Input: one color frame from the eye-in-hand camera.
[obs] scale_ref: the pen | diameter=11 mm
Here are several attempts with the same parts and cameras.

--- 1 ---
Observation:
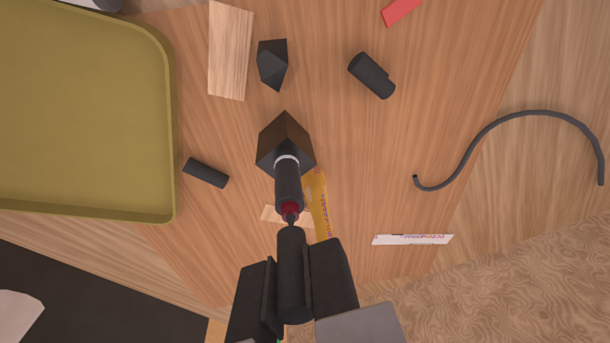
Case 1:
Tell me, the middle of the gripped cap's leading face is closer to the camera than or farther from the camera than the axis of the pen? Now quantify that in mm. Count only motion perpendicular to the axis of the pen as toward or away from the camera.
Closer, 0.4 mm

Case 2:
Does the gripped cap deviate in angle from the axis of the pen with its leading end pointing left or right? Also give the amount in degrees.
Right, 0.2 deg
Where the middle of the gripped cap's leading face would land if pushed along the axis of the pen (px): (290, 223)

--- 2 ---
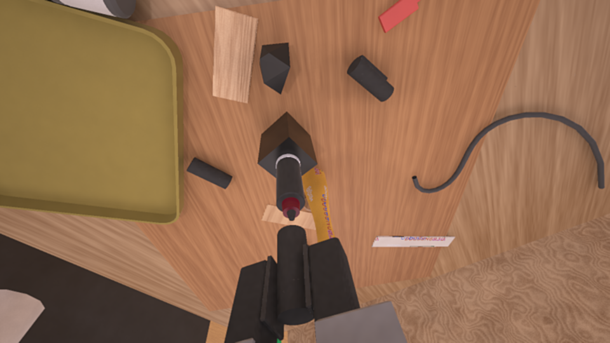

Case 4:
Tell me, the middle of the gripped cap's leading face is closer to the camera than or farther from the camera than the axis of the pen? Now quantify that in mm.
Closer, 1.9 mm

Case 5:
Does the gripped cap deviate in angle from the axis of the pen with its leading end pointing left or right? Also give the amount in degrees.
0.0 deg
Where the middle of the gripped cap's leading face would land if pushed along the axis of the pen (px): (290, 216)

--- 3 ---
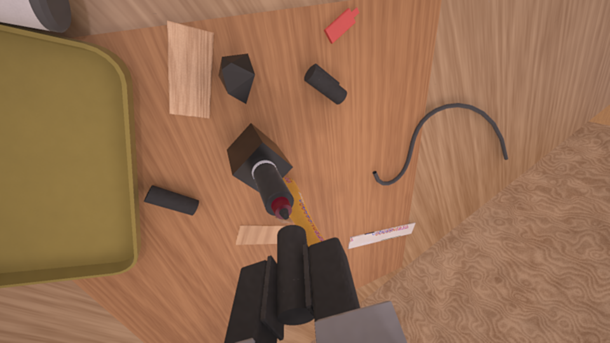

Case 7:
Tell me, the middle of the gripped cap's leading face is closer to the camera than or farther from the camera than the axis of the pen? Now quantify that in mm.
Farther, 2.3 mm

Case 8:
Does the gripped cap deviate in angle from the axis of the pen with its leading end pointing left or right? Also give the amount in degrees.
Right, 16.9 deg
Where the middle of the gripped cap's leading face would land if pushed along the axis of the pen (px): (285, 221)

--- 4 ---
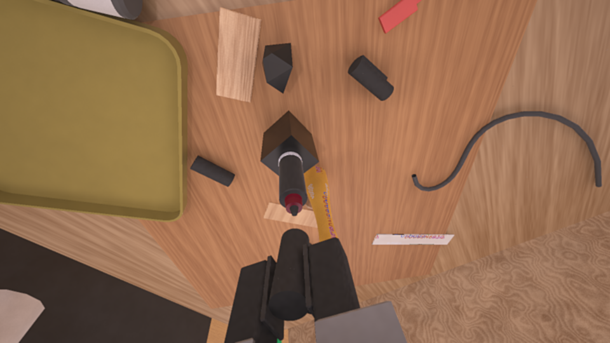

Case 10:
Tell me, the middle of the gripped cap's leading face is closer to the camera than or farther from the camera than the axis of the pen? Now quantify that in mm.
Farther, 1.6 mm

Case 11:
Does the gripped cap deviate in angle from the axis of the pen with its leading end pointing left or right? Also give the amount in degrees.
Right, 6.1 deg
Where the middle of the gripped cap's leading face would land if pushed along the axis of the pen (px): (293, 216)

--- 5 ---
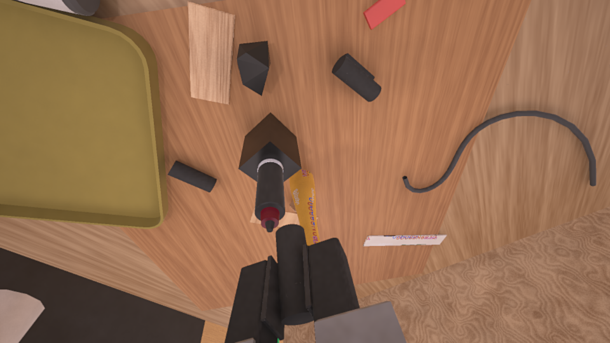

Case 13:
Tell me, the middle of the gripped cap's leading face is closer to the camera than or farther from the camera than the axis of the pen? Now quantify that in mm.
Closer, 4.8 mm

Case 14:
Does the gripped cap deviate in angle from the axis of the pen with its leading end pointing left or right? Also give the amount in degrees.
Left, 2.6 deg
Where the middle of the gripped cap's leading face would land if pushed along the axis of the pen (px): (289, 223)

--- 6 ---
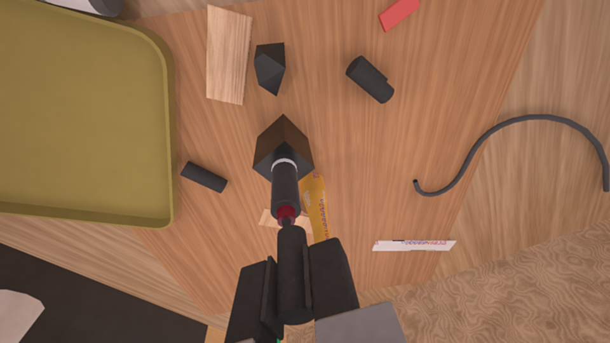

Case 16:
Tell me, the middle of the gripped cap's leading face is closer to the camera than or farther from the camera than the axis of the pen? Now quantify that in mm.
Closer, 1.0 mm

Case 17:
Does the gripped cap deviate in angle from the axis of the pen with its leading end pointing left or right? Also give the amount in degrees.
0.0 deg
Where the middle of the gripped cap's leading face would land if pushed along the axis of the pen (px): (291, 227)

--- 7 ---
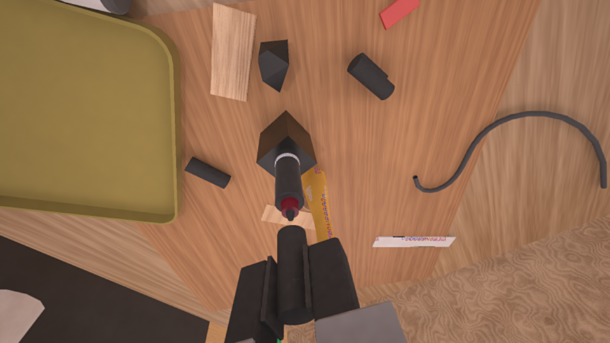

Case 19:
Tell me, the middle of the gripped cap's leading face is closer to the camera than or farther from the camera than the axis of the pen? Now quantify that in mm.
0.0 mm

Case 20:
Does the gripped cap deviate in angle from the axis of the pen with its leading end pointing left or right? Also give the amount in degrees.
0.0 deg
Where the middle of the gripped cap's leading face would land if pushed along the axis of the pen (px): (290, 219)
